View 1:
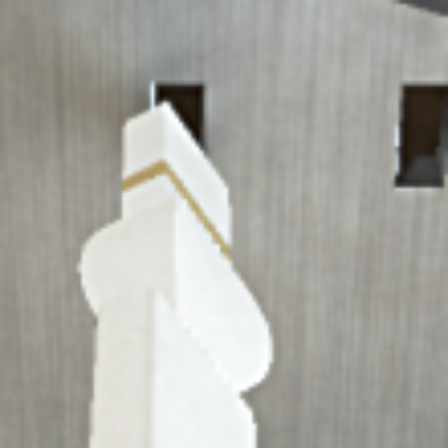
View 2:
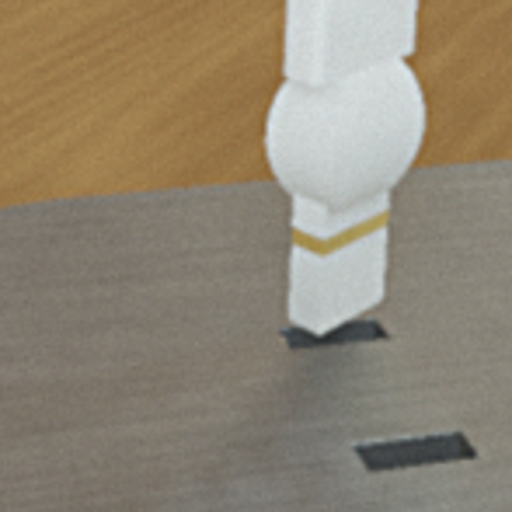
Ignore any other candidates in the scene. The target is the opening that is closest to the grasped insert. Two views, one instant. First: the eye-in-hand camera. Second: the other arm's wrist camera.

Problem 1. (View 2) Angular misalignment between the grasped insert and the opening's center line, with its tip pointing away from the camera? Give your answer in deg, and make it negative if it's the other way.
0
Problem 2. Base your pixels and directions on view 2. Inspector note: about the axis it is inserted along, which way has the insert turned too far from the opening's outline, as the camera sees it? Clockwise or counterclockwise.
counterclockwise
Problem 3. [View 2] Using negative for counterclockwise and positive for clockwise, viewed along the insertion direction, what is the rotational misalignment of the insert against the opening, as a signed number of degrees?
-31°
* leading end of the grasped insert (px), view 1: (177, 153)
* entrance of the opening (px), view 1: (178, 138)
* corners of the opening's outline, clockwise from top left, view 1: (153, 85), (203, 85), (202, 189), (154, 189)
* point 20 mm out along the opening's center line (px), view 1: (177, 296)
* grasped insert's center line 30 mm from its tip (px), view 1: (176, 413)
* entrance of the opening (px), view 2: (334, 333)
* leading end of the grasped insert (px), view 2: (335, 310)
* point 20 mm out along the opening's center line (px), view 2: (344, 140)
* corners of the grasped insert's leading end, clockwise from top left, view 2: (291, 320), (351, 288), (379, 301), (319, 334)
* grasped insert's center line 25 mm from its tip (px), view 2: (349, 65)
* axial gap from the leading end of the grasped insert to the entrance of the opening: 2.3 mm
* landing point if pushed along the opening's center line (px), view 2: (334, 332)
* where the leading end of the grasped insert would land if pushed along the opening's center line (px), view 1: (177, 137)
